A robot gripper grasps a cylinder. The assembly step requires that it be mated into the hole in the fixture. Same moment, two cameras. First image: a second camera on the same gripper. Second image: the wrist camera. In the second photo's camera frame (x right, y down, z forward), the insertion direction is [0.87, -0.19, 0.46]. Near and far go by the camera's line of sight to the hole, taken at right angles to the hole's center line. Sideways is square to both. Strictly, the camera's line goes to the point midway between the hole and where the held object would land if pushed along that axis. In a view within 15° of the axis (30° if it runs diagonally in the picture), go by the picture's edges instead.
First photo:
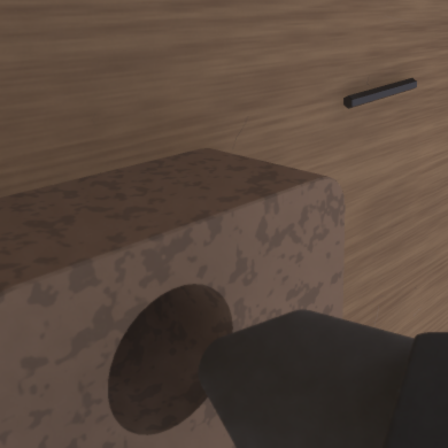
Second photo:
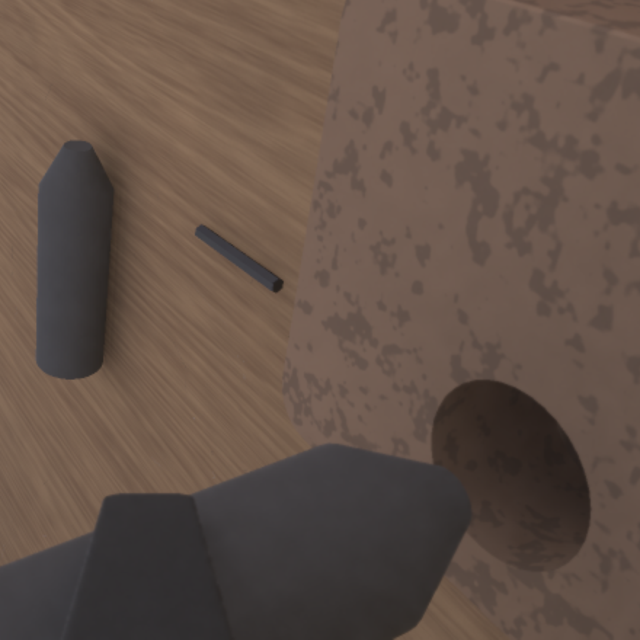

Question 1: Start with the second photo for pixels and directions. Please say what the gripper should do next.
Swing the cylinder's rear end 3° toward the camera, pivoting on its tip. Move the cylinder 2.3 mm toward the camera. Then guide it straight in.
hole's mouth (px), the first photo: (176, 358)
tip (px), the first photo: (219, 362)
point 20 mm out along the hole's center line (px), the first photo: (251, 390)
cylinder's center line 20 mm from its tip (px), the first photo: (301, 390)
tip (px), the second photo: (446, 498)
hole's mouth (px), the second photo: (503, 474)
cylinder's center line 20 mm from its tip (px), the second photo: (340, 545)
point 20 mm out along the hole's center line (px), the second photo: (407, 514)
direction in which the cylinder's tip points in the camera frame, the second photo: [0.88, -0.23, 0.42]
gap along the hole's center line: 10.4 mm
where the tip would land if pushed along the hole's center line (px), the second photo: (493, 478)
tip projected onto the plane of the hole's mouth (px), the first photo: (181, 347)
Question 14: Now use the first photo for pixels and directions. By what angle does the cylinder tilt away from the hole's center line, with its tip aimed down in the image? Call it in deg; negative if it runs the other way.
3
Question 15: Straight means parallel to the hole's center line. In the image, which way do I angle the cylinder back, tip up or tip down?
Tip up
